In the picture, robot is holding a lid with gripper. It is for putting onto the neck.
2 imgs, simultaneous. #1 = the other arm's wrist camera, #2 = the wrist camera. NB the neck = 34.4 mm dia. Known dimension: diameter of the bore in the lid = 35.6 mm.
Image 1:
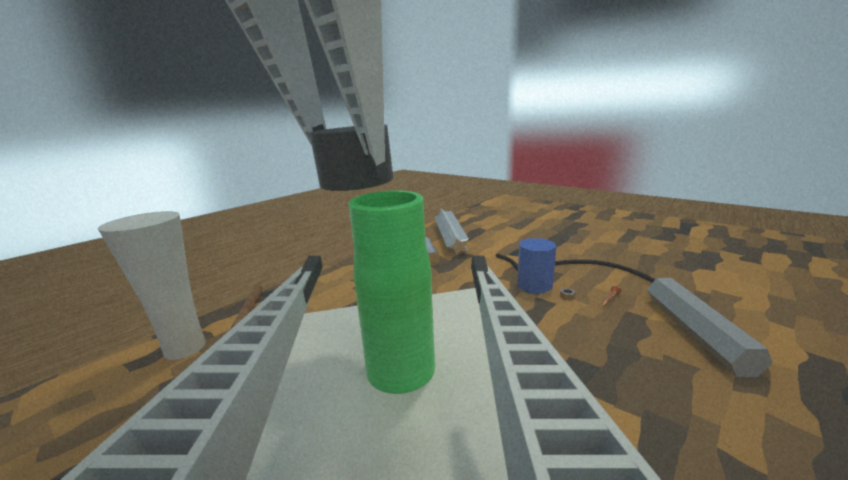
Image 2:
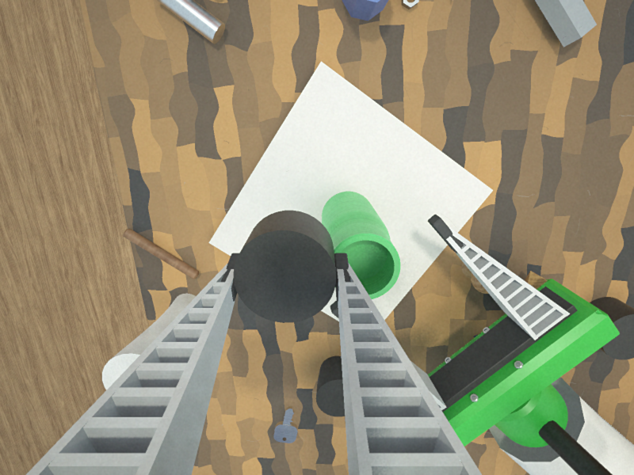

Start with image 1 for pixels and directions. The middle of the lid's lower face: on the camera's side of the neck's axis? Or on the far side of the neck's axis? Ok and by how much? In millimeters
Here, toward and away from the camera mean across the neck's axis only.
far side, 33.3 mm

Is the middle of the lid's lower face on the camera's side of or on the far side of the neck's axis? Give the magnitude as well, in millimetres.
far side, 33.3 mm

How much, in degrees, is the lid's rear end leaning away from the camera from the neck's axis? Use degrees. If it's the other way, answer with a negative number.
-0.9
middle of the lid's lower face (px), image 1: (357, 181)
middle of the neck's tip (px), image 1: (386, 198)
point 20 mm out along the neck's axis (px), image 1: (382, 154)
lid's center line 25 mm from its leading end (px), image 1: (349, 133)
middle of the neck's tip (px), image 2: (364, 268)
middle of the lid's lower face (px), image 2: (290, 251)
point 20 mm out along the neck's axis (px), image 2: (370, 286)
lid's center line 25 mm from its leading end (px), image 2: (285, 275)
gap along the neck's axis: 2.5 mm
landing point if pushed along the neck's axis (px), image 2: (290, 249)
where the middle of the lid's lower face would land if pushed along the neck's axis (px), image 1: (357, 186)

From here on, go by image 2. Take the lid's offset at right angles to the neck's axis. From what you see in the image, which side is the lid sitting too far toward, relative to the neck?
The left

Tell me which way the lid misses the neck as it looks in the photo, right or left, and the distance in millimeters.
Left, 33.7 millimeters
